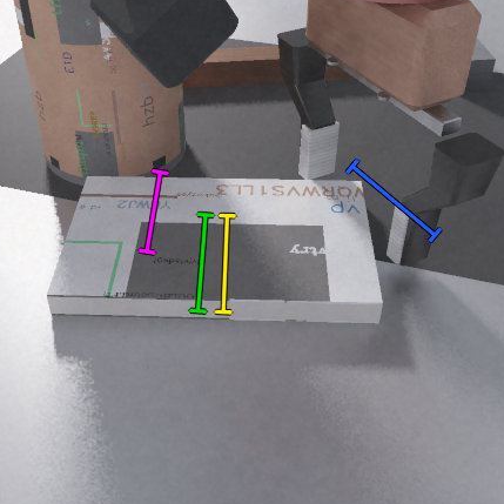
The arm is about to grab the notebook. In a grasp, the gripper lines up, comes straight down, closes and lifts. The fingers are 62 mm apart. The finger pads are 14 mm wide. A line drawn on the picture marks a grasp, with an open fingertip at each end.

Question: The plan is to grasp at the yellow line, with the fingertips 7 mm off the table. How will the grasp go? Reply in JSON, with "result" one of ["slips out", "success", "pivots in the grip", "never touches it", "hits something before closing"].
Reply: {"result": "hits something before closing"}
